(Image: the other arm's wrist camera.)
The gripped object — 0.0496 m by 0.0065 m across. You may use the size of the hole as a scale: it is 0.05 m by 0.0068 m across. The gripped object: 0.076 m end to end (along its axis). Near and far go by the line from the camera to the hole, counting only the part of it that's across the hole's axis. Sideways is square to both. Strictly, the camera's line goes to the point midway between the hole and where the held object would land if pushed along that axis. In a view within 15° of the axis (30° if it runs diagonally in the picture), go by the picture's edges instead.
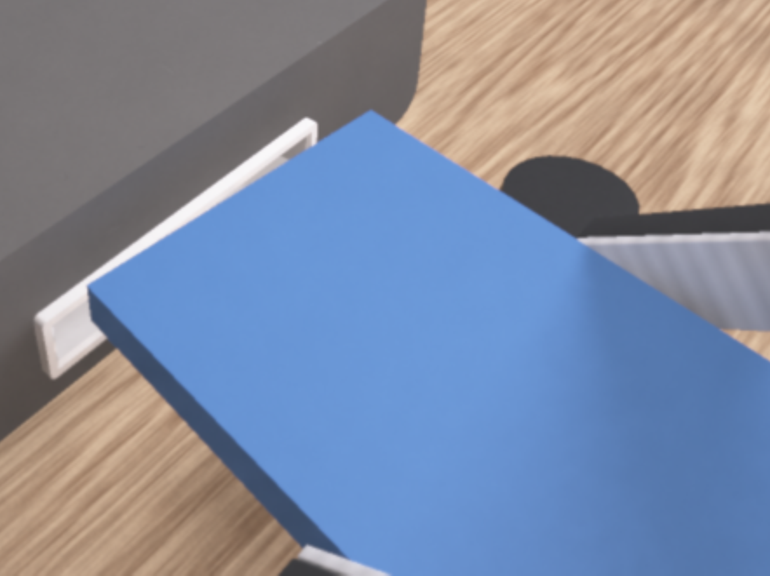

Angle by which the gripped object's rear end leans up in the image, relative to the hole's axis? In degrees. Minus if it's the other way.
-6.6

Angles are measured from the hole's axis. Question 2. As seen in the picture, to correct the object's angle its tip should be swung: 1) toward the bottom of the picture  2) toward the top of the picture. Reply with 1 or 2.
1

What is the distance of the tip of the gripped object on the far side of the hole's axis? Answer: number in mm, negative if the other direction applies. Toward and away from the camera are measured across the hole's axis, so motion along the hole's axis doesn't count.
-4.6

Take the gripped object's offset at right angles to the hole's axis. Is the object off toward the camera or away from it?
toward

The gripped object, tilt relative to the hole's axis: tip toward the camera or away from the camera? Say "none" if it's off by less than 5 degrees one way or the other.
none

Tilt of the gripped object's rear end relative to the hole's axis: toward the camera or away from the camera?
Toward

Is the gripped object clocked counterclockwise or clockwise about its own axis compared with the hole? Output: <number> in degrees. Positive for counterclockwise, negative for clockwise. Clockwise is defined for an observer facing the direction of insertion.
0.8

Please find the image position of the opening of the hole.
[196, 239]

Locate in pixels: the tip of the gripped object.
[240, 206]

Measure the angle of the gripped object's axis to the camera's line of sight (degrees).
58.9 degrees

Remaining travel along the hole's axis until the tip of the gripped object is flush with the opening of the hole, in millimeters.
5.8 mm

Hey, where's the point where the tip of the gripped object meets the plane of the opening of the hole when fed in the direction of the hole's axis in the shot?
[208, 186]
